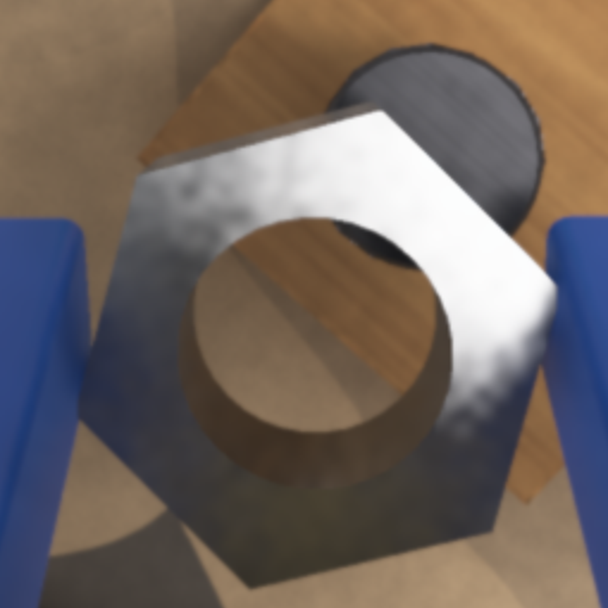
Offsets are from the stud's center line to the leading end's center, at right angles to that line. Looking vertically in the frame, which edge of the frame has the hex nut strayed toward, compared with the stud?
The bottom edge

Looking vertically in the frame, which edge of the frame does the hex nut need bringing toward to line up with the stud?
The top edge

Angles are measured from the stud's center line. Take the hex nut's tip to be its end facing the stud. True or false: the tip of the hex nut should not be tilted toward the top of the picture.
True

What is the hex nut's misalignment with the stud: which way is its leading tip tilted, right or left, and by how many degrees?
Left, 3.5 degrees

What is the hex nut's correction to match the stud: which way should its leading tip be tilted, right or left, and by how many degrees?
Right, 3.5 degrees

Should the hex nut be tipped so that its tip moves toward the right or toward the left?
Its tip should move toward the right.

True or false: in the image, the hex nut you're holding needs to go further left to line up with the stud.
False
